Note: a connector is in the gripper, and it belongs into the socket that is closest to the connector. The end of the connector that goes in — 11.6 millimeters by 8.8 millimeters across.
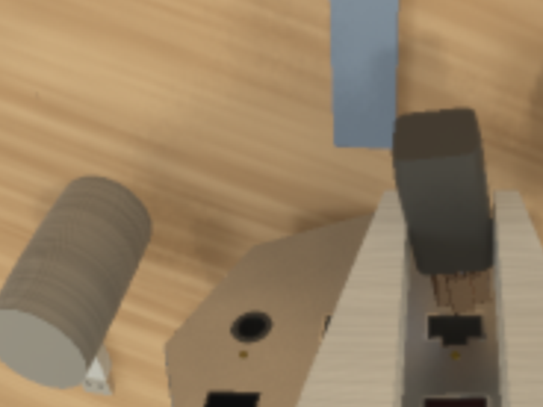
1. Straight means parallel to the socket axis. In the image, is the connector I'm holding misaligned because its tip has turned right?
Yes
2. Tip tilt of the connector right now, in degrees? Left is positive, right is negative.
-5°
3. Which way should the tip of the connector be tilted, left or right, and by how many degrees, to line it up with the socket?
Left, 5 degrees
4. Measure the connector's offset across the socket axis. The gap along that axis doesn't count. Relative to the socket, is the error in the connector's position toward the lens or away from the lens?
Away from the lens
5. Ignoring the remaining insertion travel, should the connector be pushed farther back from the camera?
No.
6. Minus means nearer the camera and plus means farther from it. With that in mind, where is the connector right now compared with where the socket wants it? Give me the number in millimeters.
+5.0 mm
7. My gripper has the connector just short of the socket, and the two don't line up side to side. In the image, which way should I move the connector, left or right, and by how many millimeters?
Left, 2.2 mm
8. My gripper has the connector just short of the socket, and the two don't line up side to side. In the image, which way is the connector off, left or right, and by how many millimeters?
Right, 2.2 mm
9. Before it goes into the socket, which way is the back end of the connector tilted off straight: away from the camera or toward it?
The back end is tilted 7° toward the camera.
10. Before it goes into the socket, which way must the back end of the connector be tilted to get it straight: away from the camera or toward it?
The back end must be tilted 7° away from the camera.
